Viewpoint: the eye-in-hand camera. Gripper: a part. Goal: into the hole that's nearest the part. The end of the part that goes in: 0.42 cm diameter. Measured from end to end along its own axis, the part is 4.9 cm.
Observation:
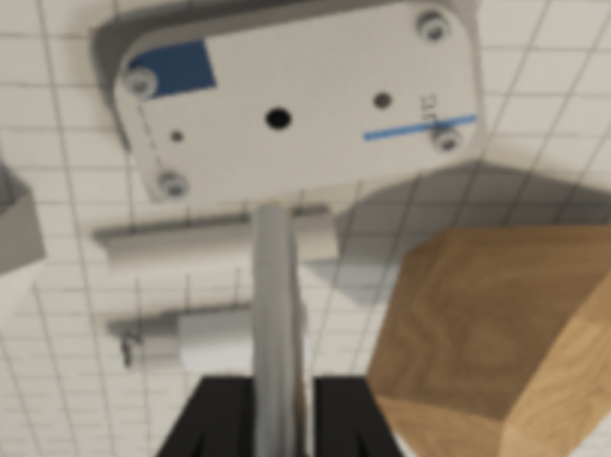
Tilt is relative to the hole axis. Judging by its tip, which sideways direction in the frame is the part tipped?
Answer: Left
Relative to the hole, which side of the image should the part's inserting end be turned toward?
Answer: Right
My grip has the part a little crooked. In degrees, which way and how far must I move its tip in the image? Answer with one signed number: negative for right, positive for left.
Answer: -2°
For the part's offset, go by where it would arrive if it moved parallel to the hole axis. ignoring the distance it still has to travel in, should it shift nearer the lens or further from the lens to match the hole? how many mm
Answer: further from the lens, 6 mm
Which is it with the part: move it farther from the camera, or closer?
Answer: Move it farther from the camera, 6 mm.
